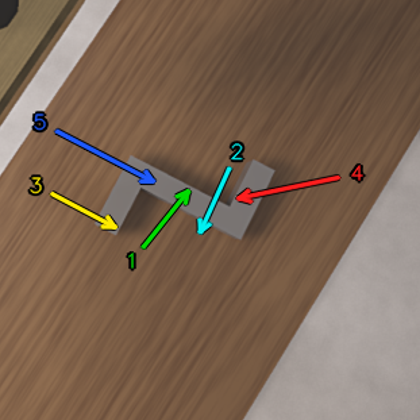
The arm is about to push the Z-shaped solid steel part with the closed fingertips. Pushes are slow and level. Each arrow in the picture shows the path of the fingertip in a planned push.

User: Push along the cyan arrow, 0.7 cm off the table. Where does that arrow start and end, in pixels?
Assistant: From (229, 168) to (200, 231)

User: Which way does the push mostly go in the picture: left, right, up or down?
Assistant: down

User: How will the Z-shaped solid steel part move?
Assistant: It slides, and turns clockwise by about 30° (seen from above).
